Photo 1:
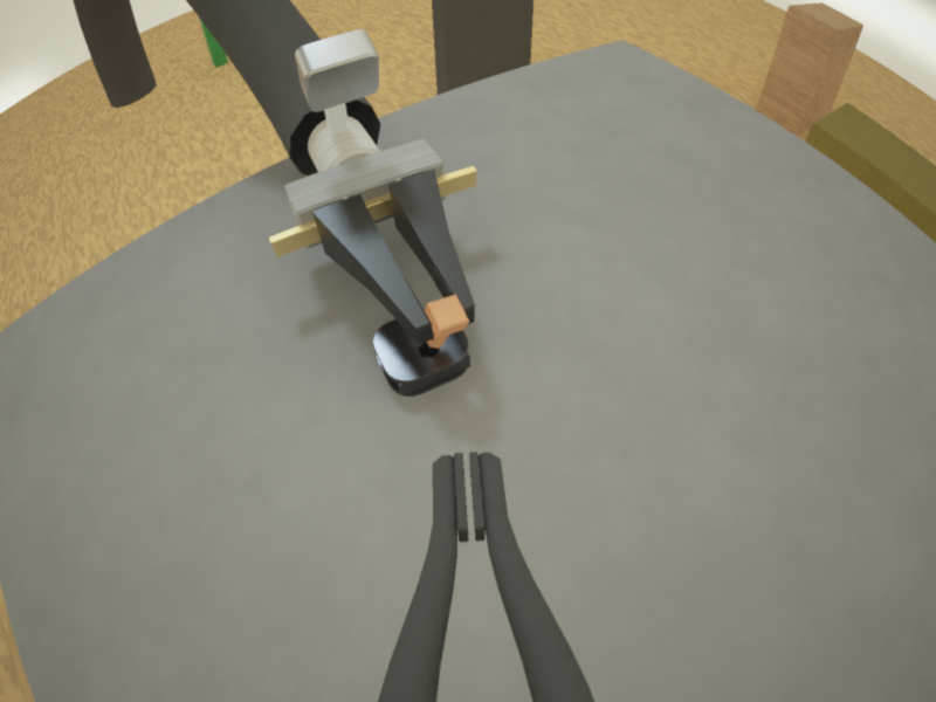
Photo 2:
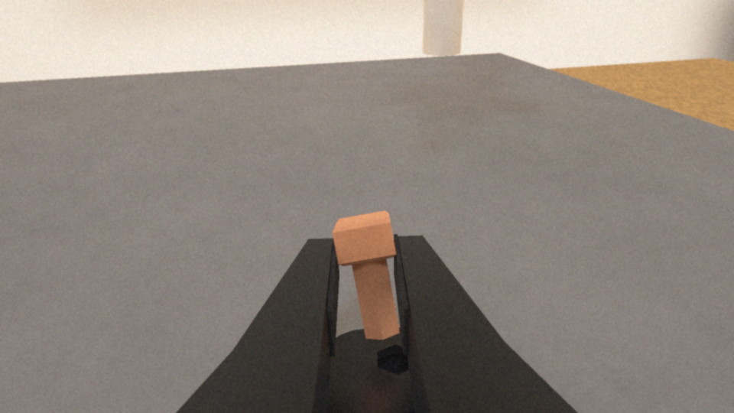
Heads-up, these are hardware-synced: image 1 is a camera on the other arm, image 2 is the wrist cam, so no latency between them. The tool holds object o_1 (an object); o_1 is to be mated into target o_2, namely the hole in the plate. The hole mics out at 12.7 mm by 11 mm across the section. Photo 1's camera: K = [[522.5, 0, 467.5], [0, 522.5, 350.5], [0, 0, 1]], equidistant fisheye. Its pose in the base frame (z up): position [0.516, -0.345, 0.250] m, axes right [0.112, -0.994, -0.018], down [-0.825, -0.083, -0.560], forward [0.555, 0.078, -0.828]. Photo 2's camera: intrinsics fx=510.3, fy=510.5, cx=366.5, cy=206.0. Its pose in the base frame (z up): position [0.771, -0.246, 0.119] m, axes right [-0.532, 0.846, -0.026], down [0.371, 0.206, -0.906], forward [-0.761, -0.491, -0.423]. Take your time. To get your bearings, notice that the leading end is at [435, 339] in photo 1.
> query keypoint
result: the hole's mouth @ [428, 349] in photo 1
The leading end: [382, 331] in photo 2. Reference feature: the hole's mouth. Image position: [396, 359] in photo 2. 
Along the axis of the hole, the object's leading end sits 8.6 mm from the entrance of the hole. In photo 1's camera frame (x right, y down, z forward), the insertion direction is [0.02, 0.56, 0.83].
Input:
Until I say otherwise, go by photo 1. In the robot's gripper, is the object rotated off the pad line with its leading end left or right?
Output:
left

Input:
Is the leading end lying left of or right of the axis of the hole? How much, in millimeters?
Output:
right, 4.1 mm

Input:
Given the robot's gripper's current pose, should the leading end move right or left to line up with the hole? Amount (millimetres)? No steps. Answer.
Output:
left, 4.1 mm

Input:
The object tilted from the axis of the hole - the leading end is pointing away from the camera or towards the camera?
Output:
away

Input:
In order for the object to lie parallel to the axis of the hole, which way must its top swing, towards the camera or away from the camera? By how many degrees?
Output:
away, 13°

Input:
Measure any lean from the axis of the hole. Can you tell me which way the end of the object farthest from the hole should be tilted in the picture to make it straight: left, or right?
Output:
Left

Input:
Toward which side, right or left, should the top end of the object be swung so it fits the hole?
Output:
left
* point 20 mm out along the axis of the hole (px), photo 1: [425, 327]
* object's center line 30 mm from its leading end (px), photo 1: [447, 314]
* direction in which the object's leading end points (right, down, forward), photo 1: [-0.25, 0.38, 0.89]
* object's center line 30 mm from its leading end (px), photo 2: [363, 229]
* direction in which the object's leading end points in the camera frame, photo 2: [0.18, 0.97, 0.14]
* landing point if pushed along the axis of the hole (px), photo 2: [382, 355]
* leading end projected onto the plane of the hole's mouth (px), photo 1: [436, 348]

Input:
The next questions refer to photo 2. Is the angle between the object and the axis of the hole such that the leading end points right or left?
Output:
right
